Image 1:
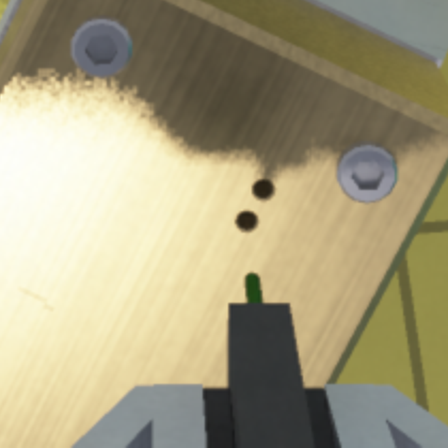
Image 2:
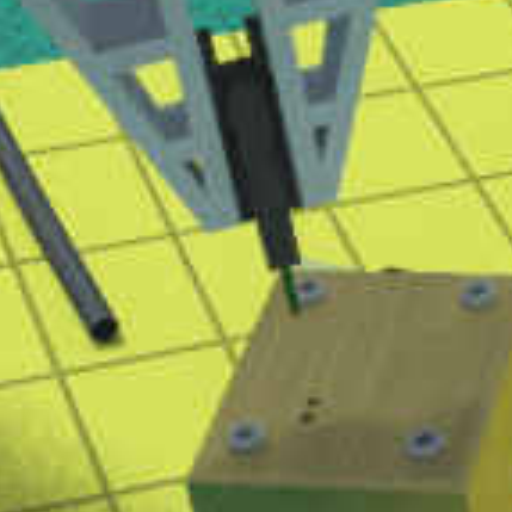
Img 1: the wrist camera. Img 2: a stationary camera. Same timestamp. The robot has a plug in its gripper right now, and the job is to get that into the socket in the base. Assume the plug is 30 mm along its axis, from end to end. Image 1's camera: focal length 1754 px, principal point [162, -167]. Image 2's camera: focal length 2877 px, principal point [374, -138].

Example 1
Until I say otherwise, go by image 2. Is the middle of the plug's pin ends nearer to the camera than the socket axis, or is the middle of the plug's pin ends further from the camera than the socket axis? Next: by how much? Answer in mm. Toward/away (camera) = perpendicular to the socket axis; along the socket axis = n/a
further, 1 mm
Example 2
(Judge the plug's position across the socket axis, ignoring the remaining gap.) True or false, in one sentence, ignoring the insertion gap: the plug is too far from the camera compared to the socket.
True, it is too far from the camera.
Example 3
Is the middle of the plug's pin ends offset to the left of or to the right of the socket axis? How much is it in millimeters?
right, 1 mm
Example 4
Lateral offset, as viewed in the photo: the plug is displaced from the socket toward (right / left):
Right
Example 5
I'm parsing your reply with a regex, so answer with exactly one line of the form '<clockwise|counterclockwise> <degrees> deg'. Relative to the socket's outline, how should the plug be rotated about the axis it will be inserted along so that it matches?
clockwise 26 deg
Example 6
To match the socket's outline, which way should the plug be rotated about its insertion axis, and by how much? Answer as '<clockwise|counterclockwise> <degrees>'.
clockwise 26
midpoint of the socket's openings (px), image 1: [255, 205]
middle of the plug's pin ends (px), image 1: [252, 299]
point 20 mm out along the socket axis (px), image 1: [273, 334]
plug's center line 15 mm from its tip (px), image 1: [266, 418]
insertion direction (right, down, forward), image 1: [0.00, -0.16, 0.99]
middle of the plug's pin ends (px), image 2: [293, 305]
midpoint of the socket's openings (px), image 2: [310, 409]
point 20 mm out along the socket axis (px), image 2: [274, 260]
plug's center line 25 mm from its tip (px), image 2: [247, 111]
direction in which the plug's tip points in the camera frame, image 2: [0.18, 0.86, 0.47]
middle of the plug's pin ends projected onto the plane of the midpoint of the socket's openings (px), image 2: [316, 401]
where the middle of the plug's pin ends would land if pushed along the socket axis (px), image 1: [242, 219]
